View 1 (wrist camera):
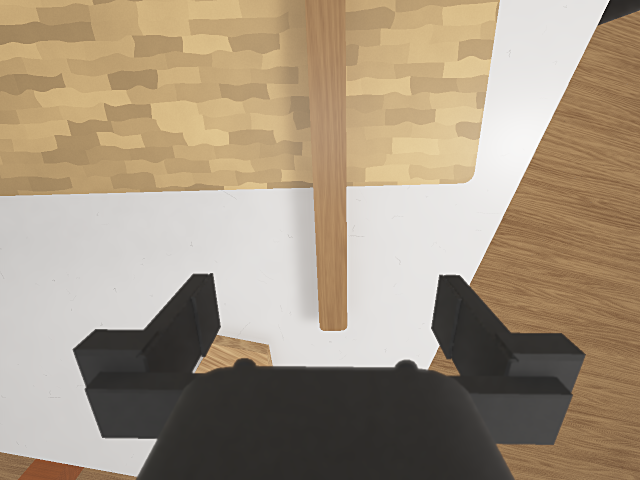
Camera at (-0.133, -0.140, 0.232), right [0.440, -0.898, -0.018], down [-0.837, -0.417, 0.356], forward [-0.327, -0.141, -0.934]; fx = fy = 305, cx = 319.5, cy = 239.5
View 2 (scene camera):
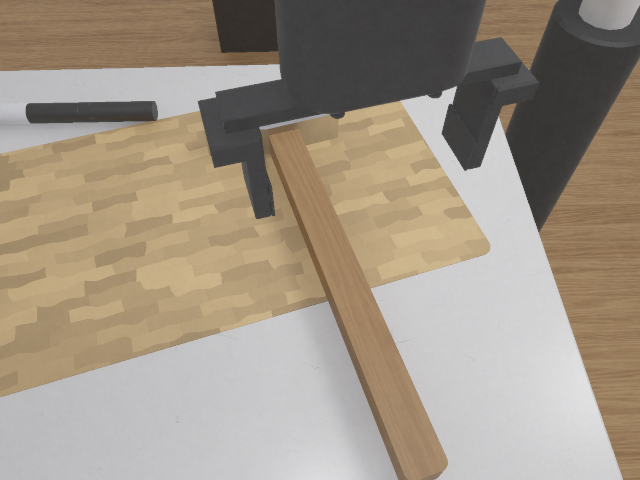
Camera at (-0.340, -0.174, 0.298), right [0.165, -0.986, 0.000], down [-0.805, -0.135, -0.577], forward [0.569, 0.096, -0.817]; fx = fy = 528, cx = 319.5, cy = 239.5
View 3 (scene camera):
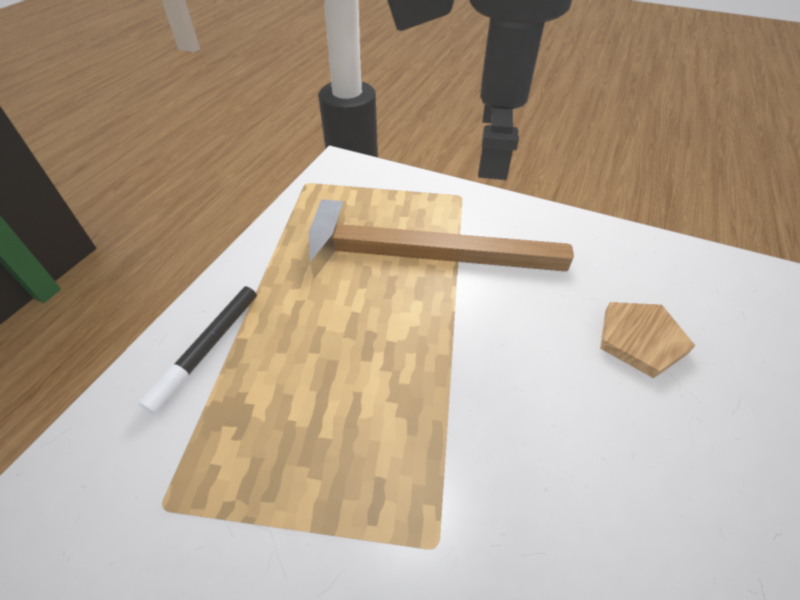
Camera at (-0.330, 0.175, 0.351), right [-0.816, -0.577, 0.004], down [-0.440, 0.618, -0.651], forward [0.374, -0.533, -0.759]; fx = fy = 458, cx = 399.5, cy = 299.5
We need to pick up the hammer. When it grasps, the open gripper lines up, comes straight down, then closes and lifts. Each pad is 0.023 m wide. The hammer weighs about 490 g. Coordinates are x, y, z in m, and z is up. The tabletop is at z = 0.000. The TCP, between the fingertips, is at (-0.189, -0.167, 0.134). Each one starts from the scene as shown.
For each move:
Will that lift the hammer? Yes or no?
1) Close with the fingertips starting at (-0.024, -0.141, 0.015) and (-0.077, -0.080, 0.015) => Yes
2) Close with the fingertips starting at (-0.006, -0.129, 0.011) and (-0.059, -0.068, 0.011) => No
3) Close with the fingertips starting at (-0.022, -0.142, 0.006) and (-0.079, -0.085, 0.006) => Yes
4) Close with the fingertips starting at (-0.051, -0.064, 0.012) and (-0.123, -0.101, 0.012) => No
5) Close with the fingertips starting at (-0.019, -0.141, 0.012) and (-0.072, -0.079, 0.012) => Yes
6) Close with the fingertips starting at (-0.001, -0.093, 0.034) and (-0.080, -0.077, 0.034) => No
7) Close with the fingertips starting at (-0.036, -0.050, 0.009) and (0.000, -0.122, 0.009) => No
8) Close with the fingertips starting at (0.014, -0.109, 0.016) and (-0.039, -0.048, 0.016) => No
